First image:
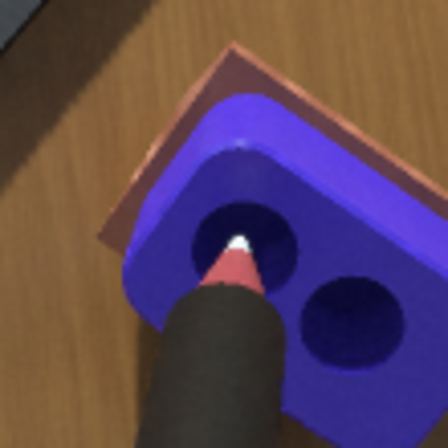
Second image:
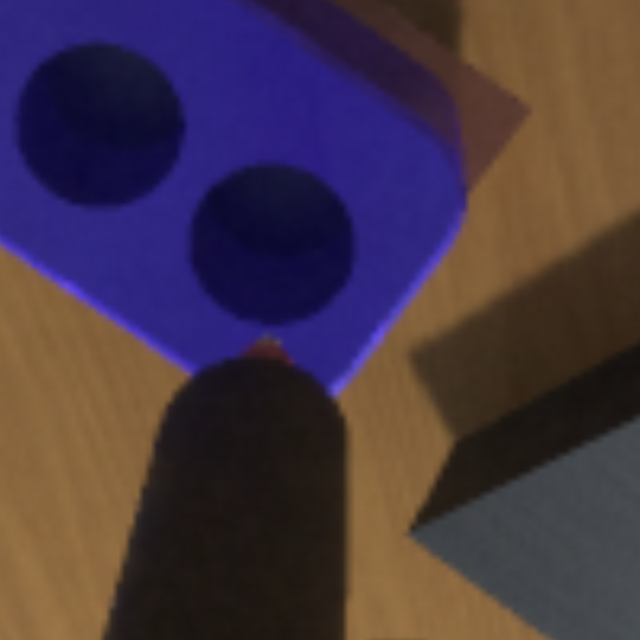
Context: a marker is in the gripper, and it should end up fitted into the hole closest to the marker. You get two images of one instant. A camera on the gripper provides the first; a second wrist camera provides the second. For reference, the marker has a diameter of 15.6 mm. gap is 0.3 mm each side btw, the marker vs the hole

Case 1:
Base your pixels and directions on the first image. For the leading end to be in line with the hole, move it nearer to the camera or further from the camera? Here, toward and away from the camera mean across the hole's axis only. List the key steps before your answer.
The first image: leading end at (239, 240), hole at (244, 252)
The second image: leading end at (268, 343), hole at (272, 245)
Let g be the gap along the axis, d the offset away from the first image's camera, and s the offset to the right in the first image
s ≈ -1.0 mm
In the first image it looks -1.6 mm out along the axis: 0.32 g + 0.95 d + 0.01 s = -1.6
In the second image it looks 9.0 mm out along the axis: 0.26 g - 0.97 d + 0.03 s = 9.0
Solving: g = 12.6 mm, d = -5.9 mm
=> further
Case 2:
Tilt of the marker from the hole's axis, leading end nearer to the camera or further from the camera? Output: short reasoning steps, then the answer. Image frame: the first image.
Leading end at (239, 240)
50 mm back along its center line: (216, 393)
If it were straight, that would be at (219, 375)
The difference has a component of 17.8 px further from the camera
At about 7.91 px/mm, that's 17.8 / 7.91 = 2.3 mm
Its tail end leans asin(2.3 / 50) = 3° that way, so its leading end points nearer to the camera
=> nearer
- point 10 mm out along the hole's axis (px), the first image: (241, 274)
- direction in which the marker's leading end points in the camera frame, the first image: [0.01, -0.37, 0.93]
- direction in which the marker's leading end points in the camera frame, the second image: [-0.03, -0.20, 0.98]
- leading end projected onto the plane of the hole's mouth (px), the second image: (273, 305)
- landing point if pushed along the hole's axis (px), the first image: (243, 214)
